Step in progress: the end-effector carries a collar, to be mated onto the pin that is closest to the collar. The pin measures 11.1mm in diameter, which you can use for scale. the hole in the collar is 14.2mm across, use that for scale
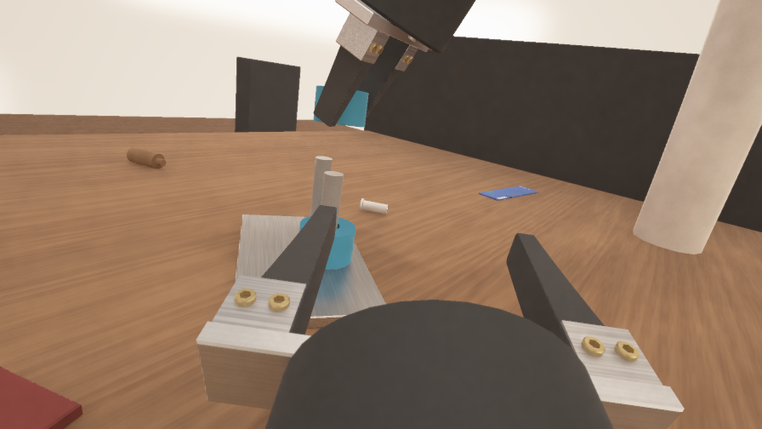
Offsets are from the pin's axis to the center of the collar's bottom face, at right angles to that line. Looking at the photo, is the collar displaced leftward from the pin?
No
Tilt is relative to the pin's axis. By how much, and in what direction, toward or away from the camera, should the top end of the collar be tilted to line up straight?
5° toward the camera
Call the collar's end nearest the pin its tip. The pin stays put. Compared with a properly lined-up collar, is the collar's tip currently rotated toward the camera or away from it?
The tip is rotated 5° toward the camera.
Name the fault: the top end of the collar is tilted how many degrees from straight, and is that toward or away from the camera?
5 degrees away from the camera
